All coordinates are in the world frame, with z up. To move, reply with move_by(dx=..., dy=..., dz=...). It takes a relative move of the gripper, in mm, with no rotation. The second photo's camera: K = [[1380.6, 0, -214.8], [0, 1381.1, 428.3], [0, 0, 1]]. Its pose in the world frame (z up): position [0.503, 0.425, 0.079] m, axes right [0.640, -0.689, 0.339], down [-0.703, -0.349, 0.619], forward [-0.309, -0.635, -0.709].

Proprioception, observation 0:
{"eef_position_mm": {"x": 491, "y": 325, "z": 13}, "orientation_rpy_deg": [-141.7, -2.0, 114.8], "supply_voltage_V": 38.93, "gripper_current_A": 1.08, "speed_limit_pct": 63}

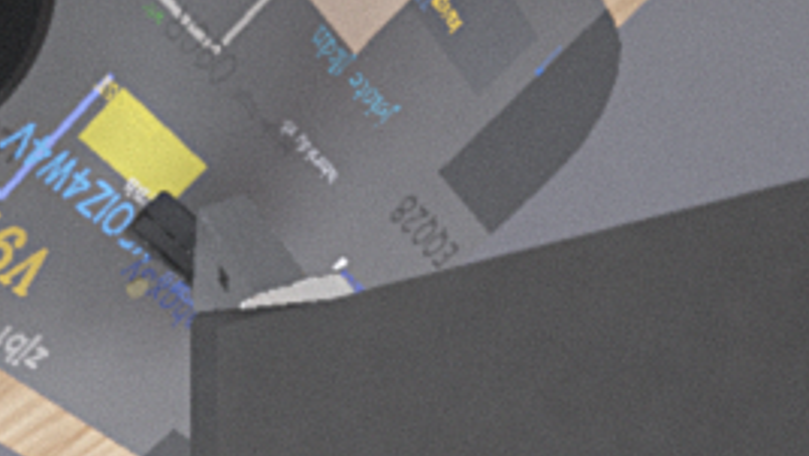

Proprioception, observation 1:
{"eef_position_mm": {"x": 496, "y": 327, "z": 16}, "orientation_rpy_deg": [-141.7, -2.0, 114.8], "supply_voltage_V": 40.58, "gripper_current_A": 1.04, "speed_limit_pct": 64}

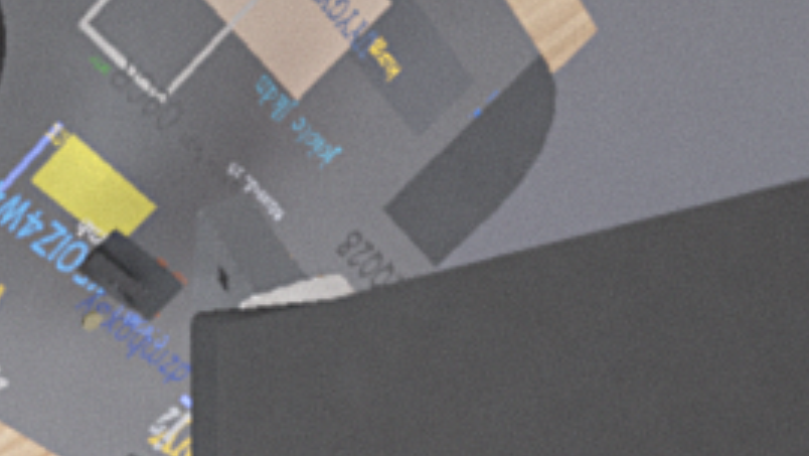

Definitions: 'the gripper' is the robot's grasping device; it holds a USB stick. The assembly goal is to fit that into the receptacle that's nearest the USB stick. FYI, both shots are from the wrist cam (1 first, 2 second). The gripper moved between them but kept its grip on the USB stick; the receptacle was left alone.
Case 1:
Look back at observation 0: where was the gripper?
{"x": 491, "y": 325, "z": 13}
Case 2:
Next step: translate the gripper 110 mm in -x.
move_by(dx=-110, dy=0, dz=0)
